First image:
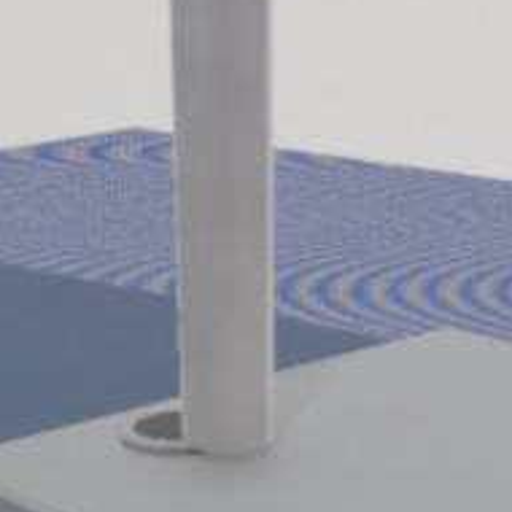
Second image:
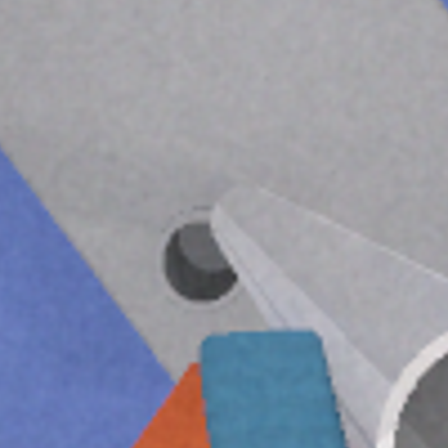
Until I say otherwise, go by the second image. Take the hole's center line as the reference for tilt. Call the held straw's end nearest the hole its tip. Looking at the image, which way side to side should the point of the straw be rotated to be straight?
Right
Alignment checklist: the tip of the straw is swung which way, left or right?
left
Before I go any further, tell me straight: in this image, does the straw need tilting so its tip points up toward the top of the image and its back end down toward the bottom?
Yes
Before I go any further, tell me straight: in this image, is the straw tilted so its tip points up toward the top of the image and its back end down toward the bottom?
No
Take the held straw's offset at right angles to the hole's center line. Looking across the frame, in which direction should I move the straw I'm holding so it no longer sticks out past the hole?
To the left.
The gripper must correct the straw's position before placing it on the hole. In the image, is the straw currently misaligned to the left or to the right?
To the right
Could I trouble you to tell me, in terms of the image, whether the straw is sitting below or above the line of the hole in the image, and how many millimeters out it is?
Above, 5.7 mm
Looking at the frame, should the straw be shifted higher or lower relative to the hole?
Lower
